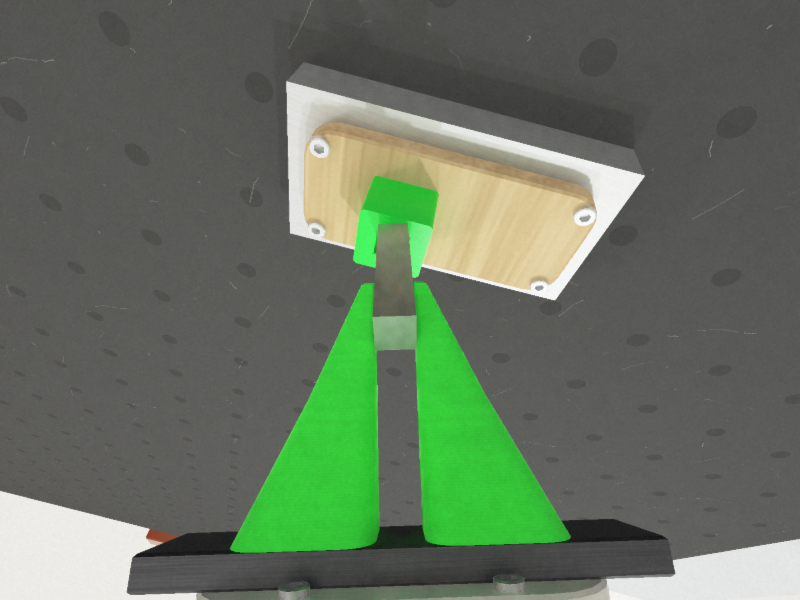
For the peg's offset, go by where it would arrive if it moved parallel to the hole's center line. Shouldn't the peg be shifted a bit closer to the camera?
No

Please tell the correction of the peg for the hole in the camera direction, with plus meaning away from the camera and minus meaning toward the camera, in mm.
+5.3 mm

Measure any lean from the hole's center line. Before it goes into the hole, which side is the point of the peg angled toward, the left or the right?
It's angled toward the left.

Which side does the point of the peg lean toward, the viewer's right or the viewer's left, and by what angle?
The viewer's left, 7°

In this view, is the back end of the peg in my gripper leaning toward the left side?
No

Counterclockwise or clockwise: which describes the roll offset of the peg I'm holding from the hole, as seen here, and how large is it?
Counterclockwise, 13°.

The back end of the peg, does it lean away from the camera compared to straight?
No
